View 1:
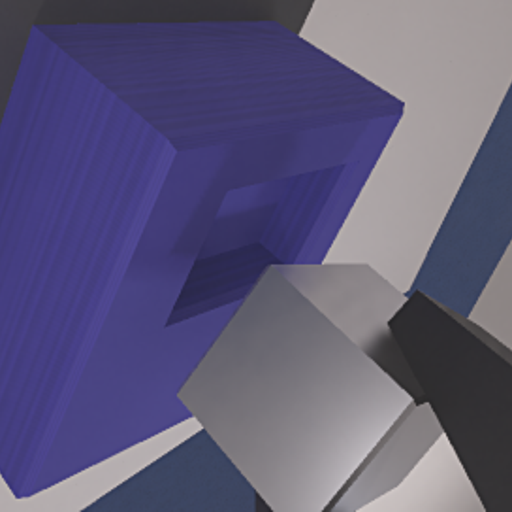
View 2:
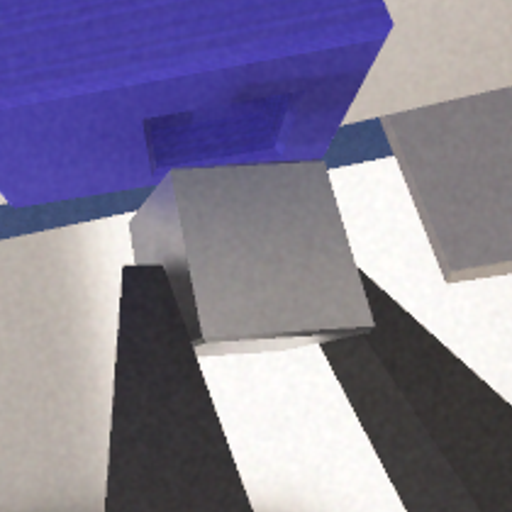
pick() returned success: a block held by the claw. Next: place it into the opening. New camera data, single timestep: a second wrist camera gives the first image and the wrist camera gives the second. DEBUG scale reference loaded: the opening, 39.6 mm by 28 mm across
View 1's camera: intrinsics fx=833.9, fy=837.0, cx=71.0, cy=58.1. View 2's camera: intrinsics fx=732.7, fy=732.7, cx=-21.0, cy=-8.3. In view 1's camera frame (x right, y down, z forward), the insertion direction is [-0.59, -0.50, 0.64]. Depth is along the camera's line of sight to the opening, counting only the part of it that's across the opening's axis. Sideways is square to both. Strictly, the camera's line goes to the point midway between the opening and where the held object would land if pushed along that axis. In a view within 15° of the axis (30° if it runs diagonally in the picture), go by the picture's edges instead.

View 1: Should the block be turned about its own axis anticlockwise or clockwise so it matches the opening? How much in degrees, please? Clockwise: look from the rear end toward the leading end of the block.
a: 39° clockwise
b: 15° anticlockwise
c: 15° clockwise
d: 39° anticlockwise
b
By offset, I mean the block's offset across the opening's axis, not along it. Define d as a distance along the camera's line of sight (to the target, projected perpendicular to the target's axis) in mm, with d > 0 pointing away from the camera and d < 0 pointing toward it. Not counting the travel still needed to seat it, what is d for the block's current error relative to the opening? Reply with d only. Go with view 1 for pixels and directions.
-6.4
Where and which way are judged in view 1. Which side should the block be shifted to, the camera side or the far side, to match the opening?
The far side, 6.4 mm.
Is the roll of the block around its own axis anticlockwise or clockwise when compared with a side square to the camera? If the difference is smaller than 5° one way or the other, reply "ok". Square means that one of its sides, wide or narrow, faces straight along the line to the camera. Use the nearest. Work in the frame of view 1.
anticlockwise
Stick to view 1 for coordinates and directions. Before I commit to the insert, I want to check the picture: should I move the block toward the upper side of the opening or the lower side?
Move it toward the upper side in the picture.
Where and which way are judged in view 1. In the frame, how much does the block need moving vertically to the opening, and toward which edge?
9.9 mm, toward the top edge
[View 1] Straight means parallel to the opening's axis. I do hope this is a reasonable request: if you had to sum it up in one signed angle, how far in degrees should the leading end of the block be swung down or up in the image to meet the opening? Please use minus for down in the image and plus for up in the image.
-2°
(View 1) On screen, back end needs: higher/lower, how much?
Higher, 2°
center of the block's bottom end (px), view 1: x=275, y=321
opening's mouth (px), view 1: x=266, y=240
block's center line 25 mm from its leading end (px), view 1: x=391, y=436
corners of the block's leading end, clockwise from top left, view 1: x=267, y=265, x=359, y=263, x=282, y=365, x=178, y=387
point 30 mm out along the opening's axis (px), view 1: x=396, y=352
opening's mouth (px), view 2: x=218, y=139
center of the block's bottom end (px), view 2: x=214, y=191
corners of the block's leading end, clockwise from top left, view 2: x=172, y=167, x=317, y=158, x=247, y=211, x=131, y=218
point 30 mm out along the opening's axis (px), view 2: x=259, y=284
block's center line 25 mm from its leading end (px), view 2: x=245, y=330
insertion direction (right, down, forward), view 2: [-0.10, -0.85, 0.51]
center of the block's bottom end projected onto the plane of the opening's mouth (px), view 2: x=197, y=126
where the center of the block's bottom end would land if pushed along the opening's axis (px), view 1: x=222, y=270
